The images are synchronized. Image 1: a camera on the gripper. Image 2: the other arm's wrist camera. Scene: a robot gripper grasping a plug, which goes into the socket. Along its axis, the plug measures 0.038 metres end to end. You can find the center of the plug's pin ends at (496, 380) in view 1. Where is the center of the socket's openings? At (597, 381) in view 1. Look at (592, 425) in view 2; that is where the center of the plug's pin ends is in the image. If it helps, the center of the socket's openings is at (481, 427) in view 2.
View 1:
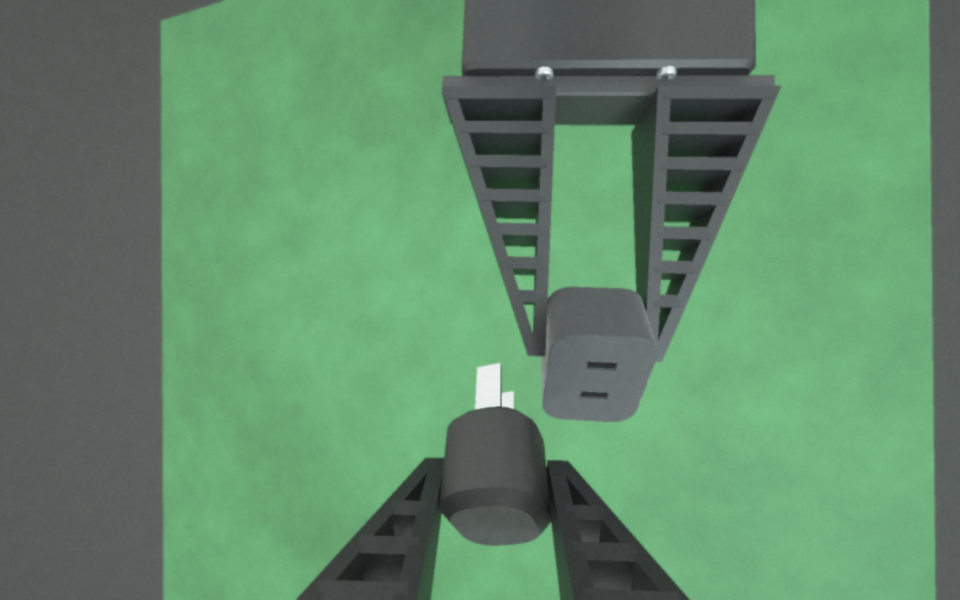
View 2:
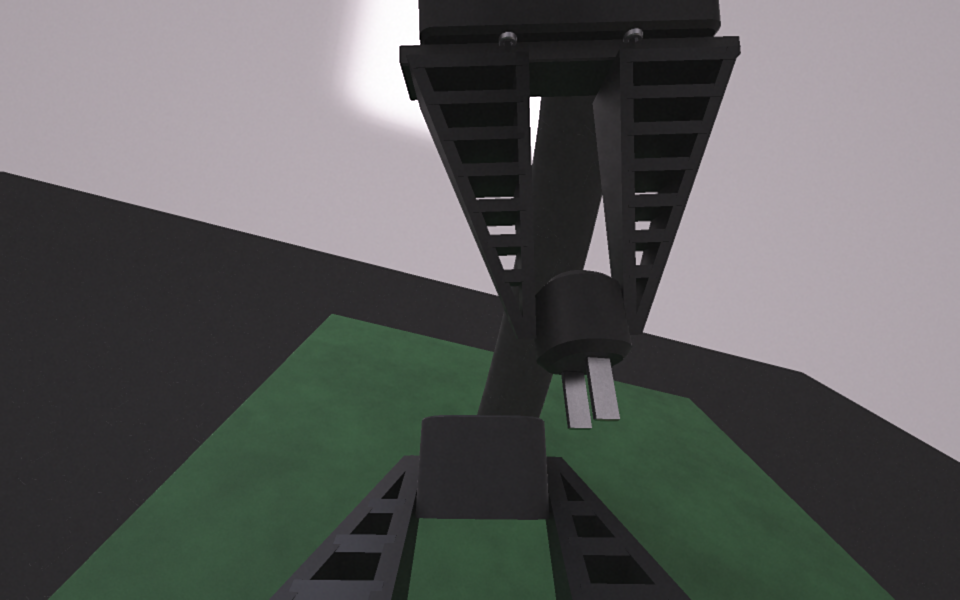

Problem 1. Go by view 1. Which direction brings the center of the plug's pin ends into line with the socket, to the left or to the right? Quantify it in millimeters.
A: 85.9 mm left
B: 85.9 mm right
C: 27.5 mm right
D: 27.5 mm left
C
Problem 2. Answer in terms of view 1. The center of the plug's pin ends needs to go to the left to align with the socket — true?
No
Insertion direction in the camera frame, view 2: [-0.01, 0.90, -0.43]
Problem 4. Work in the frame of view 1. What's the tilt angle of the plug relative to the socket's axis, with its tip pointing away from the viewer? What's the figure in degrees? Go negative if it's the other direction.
-1
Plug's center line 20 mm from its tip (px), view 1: (496, 446)
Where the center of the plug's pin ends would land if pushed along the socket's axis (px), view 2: (593, 429)
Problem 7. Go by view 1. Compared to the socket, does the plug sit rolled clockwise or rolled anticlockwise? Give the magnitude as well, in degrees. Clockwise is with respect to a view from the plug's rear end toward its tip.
18° anticlockwise
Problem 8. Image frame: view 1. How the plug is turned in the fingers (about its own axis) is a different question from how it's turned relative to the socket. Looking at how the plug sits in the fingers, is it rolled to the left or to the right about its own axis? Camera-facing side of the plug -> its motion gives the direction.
Left
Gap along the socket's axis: 0.8 mm
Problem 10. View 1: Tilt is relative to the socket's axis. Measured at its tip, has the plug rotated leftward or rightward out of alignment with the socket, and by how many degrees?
Leftward, 3°
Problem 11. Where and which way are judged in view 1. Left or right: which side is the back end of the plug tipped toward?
Right
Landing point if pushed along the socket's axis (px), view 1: (496, 378)
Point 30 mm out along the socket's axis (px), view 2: (482, 315)
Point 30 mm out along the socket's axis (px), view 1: (615, 490)
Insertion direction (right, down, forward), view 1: [0.08, -0.65, 0.75]
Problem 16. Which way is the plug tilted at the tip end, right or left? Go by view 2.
Right
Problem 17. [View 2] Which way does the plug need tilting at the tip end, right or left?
Left
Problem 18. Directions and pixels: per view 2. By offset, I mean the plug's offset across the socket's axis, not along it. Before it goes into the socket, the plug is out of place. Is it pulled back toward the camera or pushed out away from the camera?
Pushed out
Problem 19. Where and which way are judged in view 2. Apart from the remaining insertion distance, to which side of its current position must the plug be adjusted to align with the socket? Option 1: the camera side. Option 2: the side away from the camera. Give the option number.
1
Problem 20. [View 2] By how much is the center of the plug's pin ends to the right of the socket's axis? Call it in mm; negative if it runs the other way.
27.3
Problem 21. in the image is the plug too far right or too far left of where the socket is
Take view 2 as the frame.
too far right
